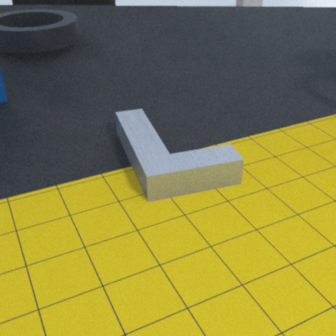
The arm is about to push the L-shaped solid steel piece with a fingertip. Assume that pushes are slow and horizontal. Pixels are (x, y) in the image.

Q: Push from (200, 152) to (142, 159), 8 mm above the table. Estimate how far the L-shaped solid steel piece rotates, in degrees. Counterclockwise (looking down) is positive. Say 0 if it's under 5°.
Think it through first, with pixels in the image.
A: In the image, it goes mostly left.
The center of mass is at (162, 155).
The push's line passes through the center of mass.
Pushing left, through the center of mass, slides it with almost no turn.
Answer: 0
